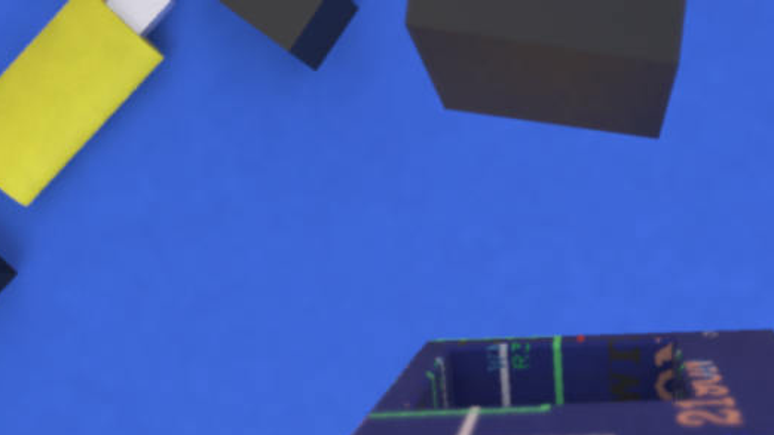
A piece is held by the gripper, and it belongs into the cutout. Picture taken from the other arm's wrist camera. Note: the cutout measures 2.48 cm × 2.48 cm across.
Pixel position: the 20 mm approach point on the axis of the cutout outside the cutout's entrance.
(546, 163)

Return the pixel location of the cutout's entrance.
(557, 369)

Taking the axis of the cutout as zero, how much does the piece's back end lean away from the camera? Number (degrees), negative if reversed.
+15.8

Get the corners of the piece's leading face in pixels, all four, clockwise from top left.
(404, 24), (679, 64), (658, 139), (444, 109)

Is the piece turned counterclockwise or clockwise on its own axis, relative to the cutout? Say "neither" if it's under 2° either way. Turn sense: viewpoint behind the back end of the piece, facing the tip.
neither

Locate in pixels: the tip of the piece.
(548, 89)

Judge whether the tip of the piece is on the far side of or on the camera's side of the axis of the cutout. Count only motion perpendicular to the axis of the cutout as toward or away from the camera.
far side

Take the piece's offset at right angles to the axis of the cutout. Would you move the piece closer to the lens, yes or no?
Yes

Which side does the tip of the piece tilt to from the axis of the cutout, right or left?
left

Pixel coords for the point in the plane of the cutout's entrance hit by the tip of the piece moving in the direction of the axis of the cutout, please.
(562, 354)

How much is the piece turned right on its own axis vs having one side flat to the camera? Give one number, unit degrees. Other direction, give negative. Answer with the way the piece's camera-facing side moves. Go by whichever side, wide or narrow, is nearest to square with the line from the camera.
-4.2

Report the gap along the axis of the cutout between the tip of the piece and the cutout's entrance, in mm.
26.9 mm

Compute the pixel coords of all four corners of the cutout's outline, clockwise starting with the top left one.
(449, 346), (671, 339), (692, 398), (408, 408)

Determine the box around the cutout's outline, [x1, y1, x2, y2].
[408, 339, 692, 408]

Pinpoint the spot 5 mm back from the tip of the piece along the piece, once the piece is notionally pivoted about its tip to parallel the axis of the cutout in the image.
(546, 35)
